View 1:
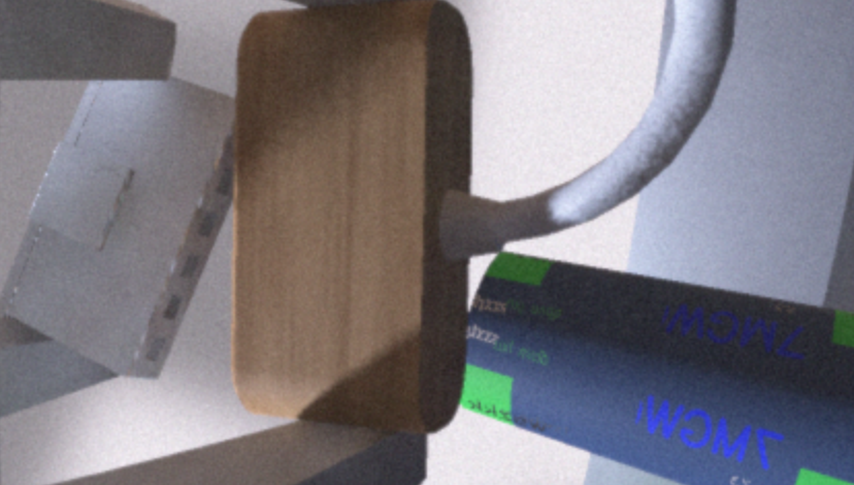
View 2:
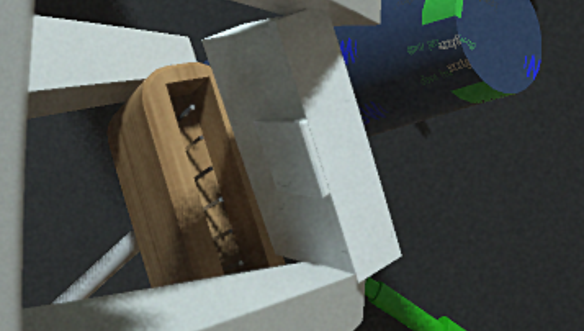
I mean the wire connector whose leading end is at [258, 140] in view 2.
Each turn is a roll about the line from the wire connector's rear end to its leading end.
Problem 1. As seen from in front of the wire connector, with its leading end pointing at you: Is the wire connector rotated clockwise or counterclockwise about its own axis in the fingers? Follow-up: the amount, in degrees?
clockwise, 25 degrees
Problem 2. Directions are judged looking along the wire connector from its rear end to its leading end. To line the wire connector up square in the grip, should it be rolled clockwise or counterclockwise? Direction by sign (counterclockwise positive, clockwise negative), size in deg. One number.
-25
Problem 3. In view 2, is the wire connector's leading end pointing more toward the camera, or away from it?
away
